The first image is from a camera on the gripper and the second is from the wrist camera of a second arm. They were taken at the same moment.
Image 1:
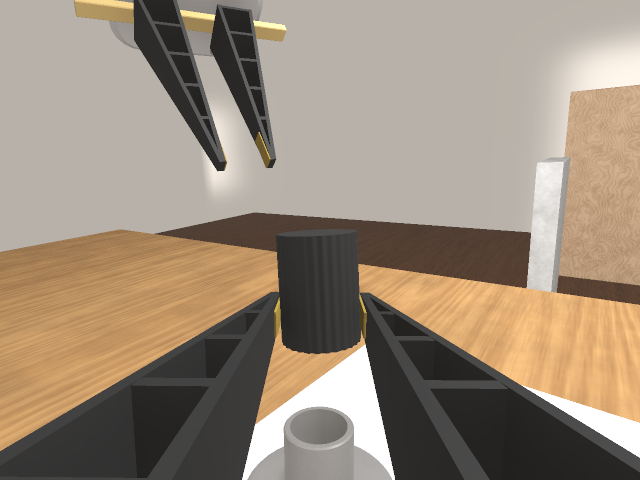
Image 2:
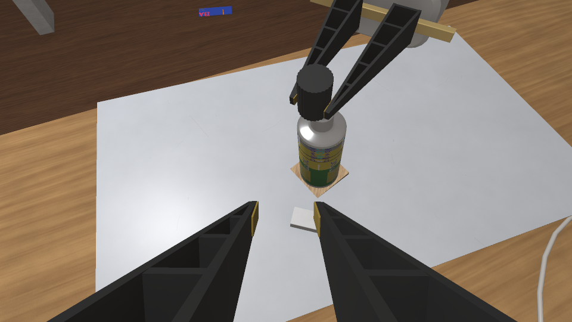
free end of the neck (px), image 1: (318,425)
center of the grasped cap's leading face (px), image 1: (321,338)
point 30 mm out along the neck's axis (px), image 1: (317,319)
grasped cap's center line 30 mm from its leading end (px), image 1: (316,238)
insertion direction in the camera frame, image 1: [0.01, 0.99, 0.13]
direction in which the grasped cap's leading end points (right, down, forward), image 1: [0.05, 0.99, 0.10]
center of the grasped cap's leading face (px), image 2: (313,107)
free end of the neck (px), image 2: (322,112)
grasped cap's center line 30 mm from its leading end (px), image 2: (314,79)
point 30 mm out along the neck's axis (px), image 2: (323,86)
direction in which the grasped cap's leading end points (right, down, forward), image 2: [0.06, 0.43, 0.90]
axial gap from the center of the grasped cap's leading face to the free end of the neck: 20 mm
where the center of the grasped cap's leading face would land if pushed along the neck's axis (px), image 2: (313,123)
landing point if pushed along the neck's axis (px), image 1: (322,400)
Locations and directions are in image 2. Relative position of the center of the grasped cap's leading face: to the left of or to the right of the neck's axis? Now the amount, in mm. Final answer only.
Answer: left, 7 mm
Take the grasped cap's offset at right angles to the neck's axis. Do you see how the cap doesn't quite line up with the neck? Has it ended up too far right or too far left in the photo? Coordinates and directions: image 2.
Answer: It's ended up too far left.
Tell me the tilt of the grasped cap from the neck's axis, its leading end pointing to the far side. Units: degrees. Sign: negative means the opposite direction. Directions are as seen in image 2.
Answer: +2
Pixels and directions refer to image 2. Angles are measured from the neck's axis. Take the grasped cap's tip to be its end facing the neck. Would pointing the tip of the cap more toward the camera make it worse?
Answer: No
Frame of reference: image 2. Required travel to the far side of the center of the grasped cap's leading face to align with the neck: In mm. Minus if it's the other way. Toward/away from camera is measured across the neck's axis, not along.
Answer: +11
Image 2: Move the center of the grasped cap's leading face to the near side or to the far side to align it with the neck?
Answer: far side
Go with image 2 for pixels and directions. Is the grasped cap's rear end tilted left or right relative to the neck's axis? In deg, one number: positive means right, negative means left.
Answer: +1
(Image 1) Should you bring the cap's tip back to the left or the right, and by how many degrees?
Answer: The left, 2°
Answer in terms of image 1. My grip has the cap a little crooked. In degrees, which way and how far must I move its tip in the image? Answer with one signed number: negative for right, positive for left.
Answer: 2°
